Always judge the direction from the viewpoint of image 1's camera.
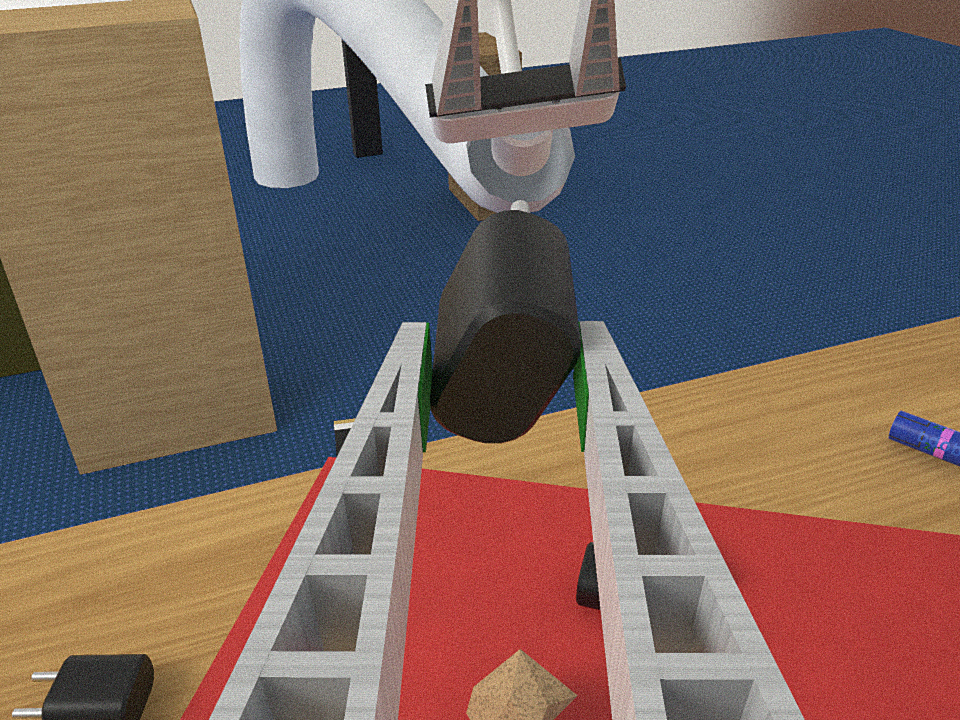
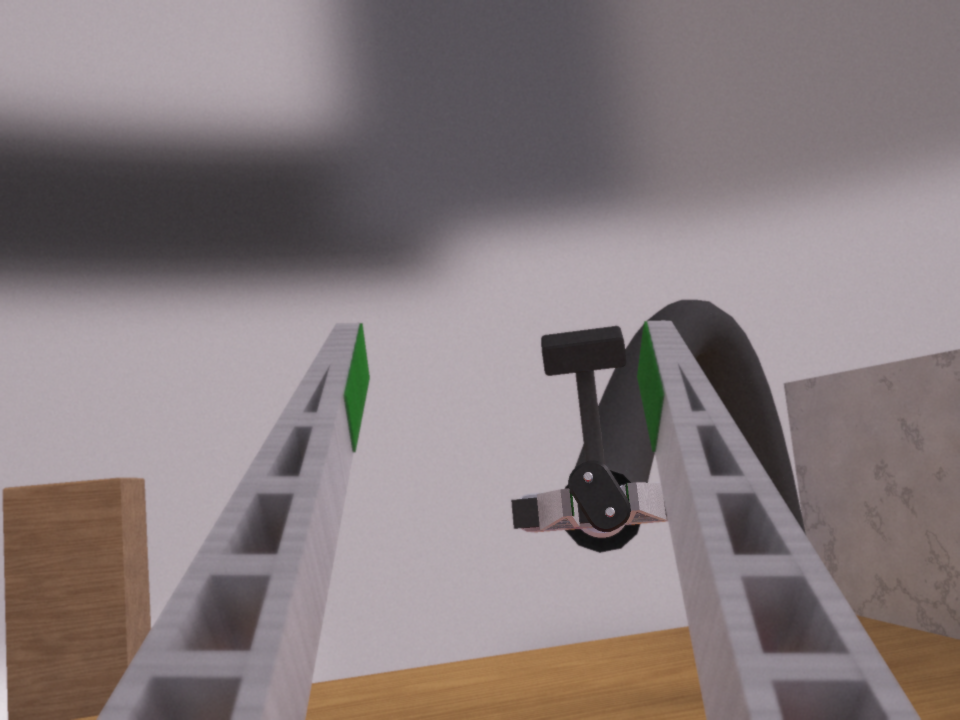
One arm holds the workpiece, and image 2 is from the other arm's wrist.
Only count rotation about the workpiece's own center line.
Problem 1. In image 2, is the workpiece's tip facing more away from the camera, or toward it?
toward
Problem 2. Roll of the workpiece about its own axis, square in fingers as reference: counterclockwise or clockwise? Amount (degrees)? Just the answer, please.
26° clockwise
